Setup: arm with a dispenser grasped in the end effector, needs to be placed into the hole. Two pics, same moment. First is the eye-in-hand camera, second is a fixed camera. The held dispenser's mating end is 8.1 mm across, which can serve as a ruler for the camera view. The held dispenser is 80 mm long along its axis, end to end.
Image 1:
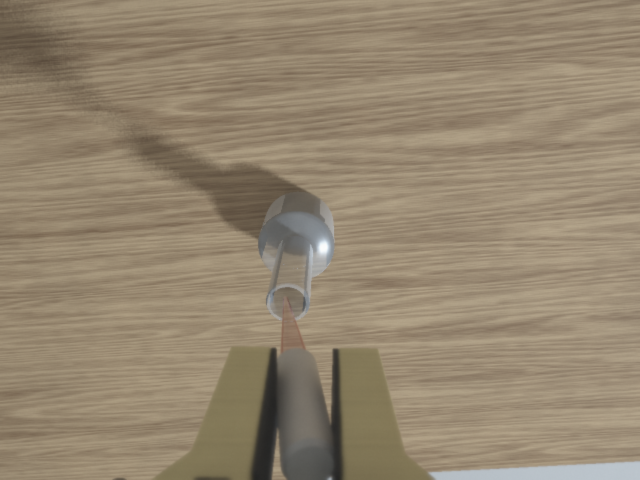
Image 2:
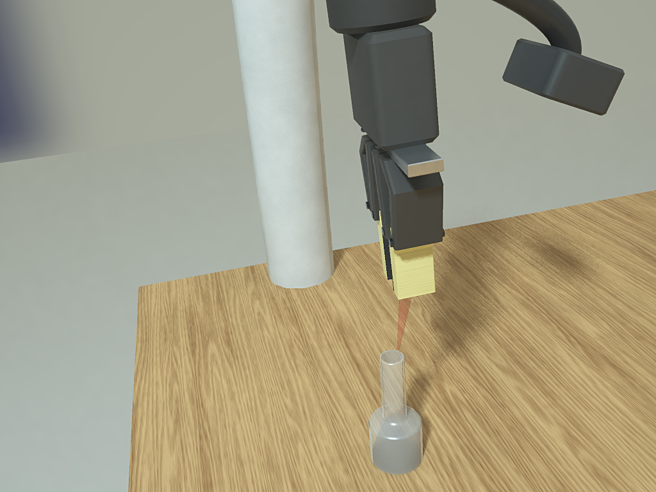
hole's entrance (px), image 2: (391, 356)
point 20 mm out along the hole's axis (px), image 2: (390, 329)
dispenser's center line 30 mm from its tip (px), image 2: (403, 310)
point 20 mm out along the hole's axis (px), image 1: (283, 334)
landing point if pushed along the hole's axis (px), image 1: (286, 292)
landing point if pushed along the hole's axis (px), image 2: (398, 355)
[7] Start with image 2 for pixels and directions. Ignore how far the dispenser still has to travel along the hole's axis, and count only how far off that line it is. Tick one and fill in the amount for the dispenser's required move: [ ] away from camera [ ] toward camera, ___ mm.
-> Toward camera, 1.3 mm
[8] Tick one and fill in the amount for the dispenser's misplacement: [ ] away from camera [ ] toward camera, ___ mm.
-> Away from camera, 1.3 mm
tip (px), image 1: (285, 298)
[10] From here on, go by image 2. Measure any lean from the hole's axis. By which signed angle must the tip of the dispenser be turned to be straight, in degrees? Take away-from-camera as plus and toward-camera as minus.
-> -6°
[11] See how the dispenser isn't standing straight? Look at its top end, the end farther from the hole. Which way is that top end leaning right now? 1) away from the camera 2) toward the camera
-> 2
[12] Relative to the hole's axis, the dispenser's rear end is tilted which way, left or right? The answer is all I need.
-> right
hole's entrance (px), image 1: (287, 303)
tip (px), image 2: (398, 349)
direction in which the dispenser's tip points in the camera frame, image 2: [-0.05, 0.85, 0.52]
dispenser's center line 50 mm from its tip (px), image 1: (297, 377)
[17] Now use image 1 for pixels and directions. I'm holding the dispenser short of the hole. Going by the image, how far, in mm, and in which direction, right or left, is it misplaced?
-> 1.0 mm, left
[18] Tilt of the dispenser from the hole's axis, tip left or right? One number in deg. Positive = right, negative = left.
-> -7
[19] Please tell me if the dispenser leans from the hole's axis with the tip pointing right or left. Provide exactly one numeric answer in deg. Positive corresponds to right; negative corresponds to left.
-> -7
